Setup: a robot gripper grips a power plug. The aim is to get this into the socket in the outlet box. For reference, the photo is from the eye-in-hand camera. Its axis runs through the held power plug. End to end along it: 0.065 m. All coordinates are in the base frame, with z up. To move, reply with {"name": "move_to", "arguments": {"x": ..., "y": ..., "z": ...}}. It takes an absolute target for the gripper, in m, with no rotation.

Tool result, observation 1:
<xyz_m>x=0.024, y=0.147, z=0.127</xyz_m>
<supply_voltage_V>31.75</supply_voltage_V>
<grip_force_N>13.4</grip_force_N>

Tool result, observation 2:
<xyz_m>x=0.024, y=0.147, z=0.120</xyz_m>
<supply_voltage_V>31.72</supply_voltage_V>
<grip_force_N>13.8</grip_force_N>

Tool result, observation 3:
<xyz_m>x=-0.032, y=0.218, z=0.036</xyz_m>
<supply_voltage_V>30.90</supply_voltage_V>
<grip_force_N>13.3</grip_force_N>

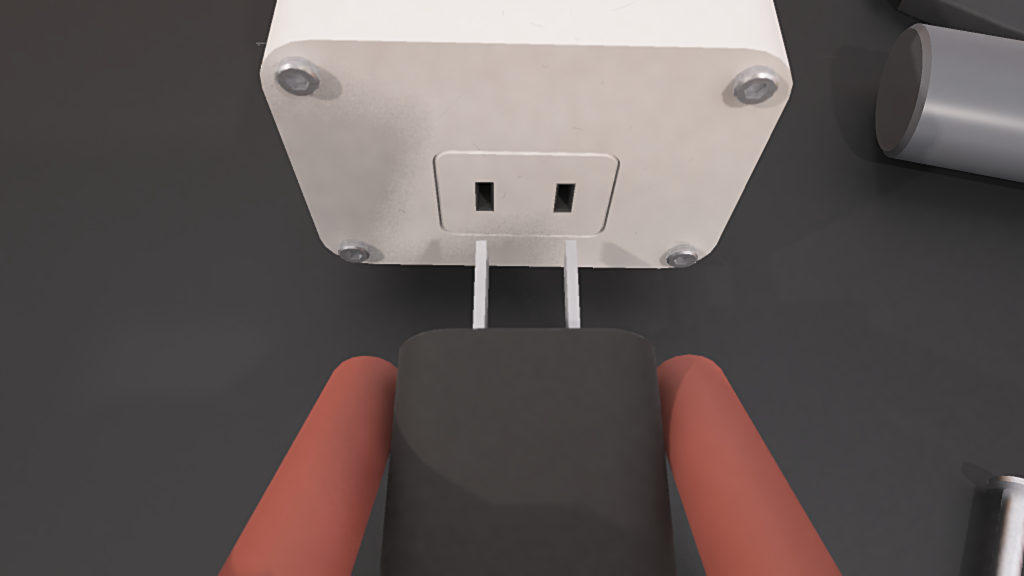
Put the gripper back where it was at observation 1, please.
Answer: {"name": "move_to", "arguments": {"x": 0.024, "y": 0.147, "z": 0.127}}
